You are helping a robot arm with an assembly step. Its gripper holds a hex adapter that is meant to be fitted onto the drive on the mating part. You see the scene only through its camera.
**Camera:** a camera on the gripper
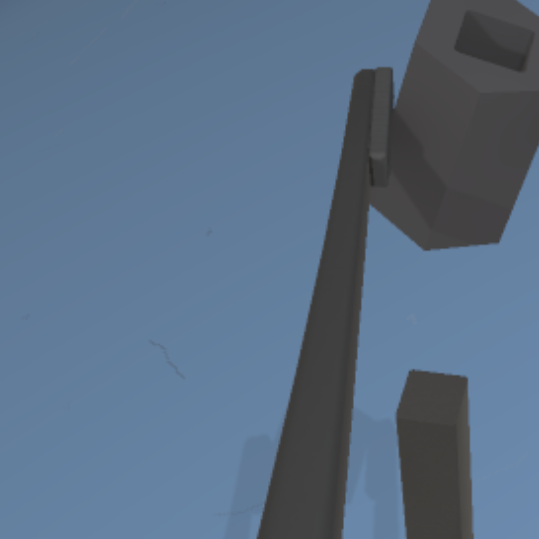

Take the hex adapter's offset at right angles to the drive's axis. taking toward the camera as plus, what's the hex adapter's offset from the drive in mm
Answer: -9 mm

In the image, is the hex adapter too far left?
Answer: No

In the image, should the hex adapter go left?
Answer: Yes

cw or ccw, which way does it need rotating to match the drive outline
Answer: cw

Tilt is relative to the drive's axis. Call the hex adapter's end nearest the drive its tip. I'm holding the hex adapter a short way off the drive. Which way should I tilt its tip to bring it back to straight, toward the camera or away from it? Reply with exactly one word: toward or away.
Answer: toward

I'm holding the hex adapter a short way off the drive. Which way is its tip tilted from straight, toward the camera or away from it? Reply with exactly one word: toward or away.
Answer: away

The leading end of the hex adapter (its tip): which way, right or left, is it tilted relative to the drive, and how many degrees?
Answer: Left, 16°

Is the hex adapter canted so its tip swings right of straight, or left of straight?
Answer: Left

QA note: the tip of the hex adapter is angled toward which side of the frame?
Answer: Left
